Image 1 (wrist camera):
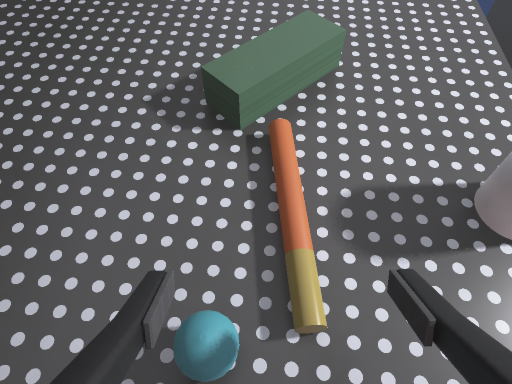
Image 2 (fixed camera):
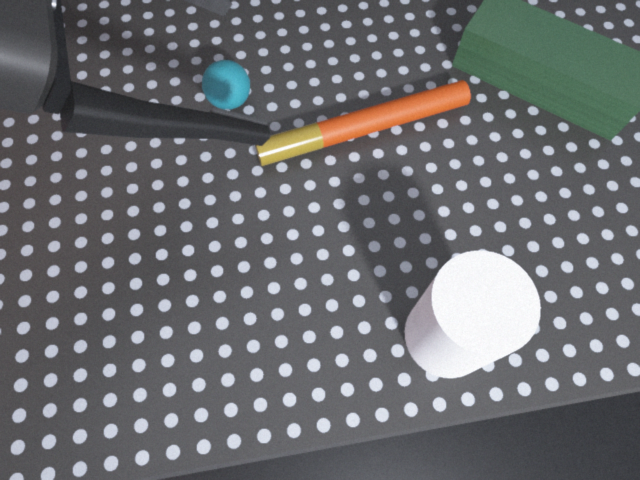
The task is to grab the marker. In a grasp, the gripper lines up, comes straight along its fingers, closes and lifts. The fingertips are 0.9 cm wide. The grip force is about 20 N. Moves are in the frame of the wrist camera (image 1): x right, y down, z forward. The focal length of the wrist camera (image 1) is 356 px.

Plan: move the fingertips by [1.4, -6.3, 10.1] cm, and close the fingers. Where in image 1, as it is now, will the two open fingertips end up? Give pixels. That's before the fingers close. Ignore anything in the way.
[231, 145] and [351, 144]

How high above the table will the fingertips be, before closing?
1.9 cm

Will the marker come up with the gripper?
No

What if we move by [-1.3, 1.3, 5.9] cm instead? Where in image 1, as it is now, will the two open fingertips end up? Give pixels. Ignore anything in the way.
[175, 278] and [322, 277]

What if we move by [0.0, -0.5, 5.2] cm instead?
[198, 246] and [350, 245]

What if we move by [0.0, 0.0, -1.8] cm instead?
[161, 296] and [408, 294]

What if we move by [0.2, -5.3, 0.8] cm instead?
[183, 138] and [384, 138]

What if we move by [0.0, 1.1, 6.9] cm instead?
[202, 269] and [342, 269]

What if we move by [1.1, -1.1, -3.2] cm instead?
[186, 272] and [469, 270]

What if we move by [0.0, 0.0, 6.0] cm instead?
[200, 253] and [346, 252]
